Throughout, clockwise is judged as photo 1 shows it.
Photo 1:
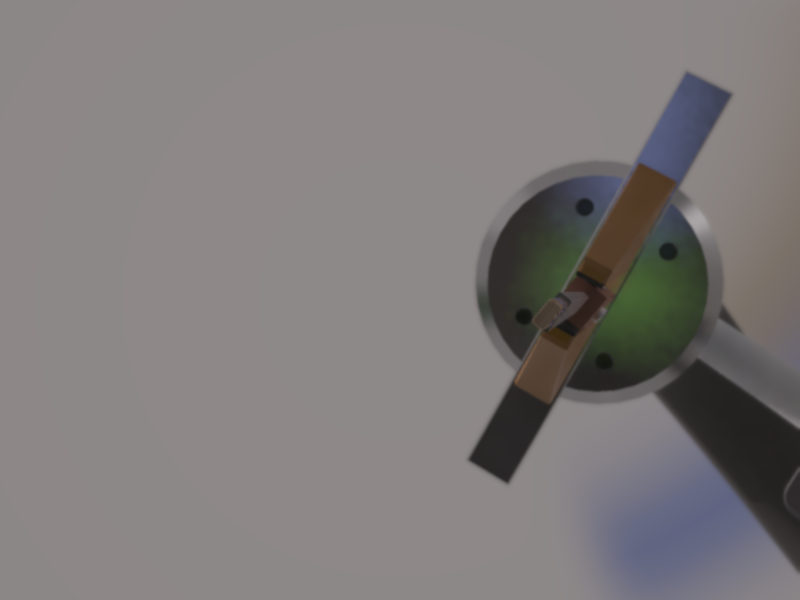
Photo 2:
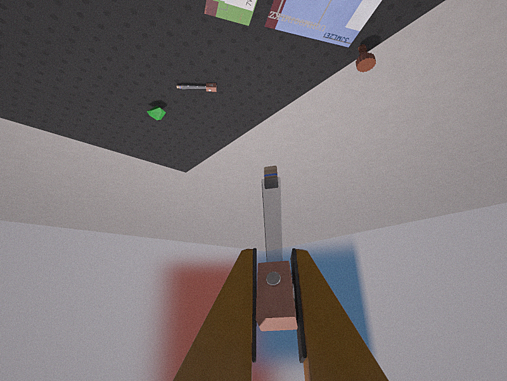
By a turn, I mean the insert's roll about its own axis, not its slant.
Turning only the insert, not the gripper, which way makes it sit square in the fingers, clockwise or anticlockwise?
Anticlockwise

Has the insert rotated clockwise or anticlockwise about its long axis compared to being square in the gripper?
Clockwise
